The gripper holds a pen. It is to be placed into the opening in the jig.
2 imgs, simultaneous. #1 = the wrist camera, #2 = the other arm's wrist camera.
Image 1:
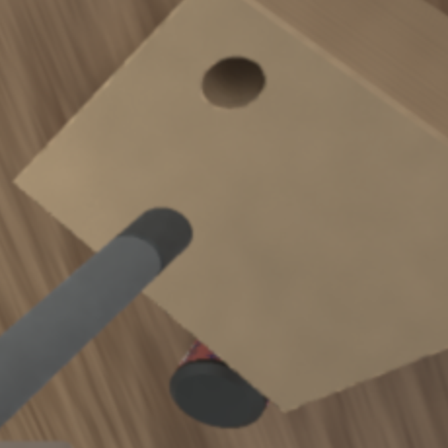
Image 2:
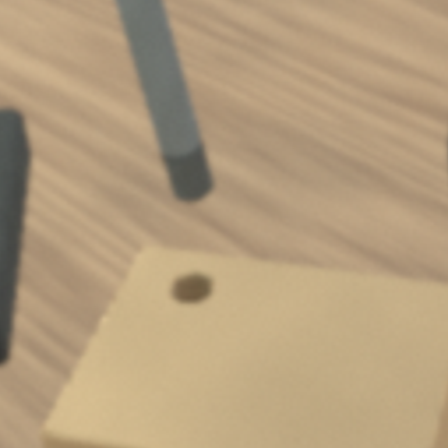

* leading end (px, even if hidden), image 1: (165, 228)
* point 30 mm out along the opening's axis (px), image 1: (164, 157)
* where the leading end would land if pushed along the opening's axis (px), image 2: (218, 316)
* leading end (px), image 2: (194, 192)
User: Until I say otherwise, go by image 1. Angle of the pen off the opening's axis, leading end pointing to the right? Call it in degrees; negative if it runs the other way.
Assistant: 5
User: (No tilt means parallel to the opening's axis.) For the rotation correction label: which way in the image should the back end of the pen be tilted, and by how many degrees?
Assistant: Right, 5°
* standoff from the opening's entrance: 32.5 mm
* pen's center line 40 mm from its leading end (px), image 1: (27, 355)
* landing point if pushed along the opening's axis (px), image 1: (236, 143)
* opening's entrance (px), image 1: (231, 84)
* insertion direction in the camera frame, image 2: [0.14, 0.83, 0.54]
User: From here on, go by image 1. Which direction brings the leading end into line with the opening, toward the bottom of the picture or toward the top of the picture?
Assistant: up
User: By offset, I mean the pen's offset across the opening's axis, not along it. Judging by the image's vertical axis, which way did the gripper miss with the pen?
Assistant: Down
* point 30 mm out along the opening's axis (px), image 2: (169, 175)
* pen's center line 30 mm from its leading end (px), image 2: (156, 61)
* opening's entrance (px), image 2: (192, 287)
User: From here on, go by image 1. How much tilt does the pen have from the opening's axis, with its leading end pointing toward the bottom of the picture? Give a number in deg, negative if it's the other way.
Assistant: 1
